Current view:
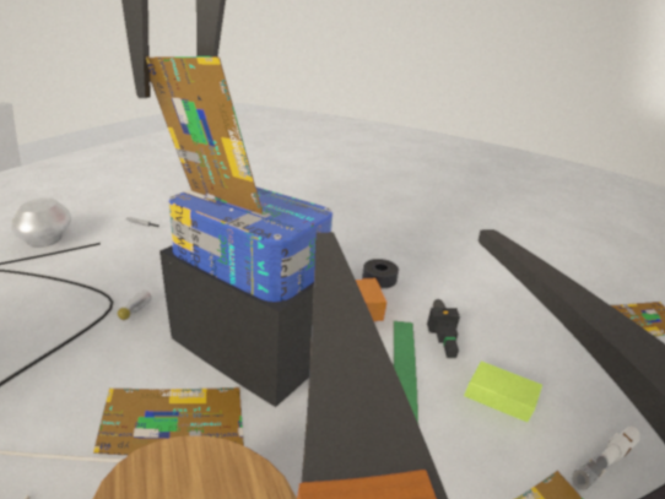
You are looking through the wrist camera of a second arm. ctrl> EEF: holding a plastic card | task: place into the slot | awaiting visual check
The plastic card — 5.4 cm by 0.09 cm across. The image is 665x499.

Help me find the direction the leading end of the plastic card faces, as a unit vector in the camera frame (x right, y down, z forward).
[0.22, 0.77, 0.60]
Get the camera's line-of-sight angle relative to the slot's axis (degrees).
67.7°
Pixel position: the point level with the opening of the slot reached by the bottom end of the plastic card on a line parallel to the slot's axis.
(225, 213)
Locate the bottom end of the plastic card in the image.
(224, 201)
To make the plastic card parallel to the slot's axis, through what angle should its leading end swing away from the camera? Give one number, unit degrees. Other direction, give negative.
-15.6
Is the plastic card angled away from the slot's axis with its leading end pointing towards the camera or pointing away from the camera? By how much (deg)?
Away, 15.6°
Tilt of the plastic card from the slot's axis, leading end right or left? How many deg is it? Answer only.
Right, 13.2°
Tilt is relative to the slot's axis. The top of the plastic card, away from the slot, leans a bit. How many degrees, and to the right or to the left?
13.2° to the left
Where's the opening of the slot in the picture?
(235, 208)
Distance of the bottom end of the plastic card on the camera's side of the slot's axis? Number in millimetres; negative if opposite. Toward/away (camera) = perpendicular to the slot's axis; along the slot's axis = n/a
+7.3
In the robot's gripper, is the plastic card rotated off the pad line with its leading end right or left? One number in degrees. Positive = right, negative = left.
+6.0
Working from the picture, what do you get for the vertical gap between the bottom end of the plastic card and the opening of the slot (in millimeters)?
7.1 mm
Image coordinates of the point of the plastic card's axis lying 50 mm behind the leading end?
(198, 123)
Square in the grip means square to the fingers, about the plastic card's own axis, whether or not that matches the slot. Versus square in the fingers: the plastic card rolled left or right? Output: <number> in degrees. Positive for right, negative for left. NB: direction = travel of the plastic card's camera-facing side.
-16.1
